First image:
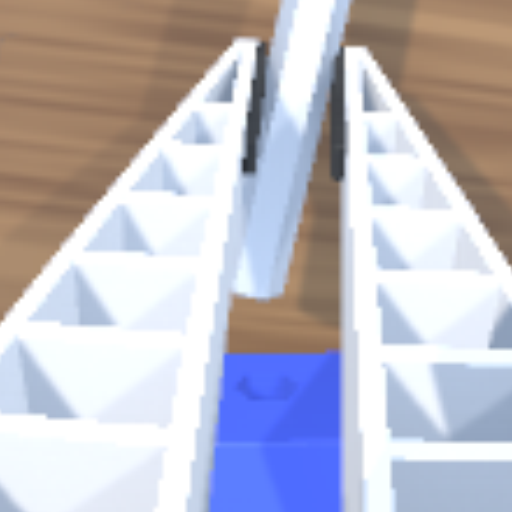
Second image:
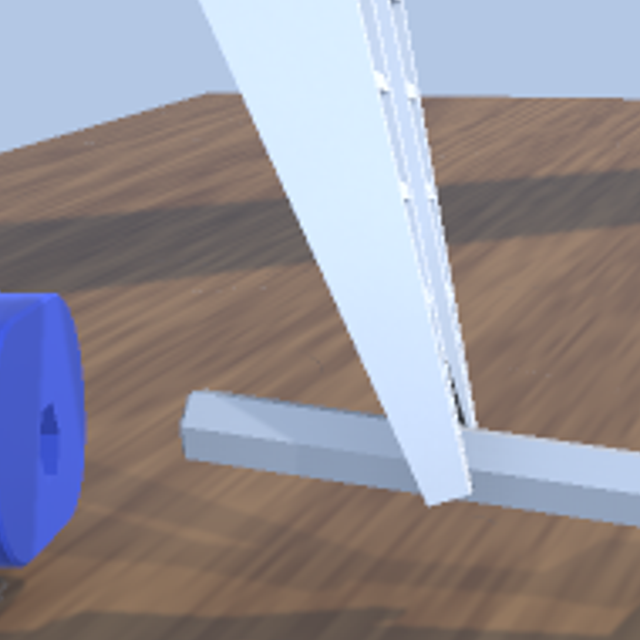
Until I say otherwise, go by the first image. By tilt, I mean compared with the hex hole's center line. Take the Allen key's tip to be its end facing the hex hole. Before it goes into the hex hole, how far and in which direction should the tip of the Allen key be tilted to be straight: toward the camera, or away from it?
6.2° away from the camera
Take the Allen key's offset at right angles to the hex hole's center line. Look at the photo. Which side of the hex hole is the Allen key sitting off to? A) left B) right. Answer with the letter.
A
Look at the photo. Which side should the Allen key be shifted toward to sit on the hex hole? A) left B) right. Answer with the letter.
B
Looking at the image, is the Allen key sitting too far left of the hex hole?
Yes
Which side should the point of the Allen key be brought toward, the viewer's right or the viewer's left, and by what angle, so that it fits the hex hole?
The viewer's right, 11.1°
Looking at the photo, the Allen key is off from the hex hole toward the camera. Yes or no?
Yes
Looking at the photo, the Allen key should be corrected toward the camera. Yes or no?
No
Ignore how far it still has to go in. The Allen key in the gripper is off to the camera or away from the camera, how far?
To the camera, 1.9 mm.
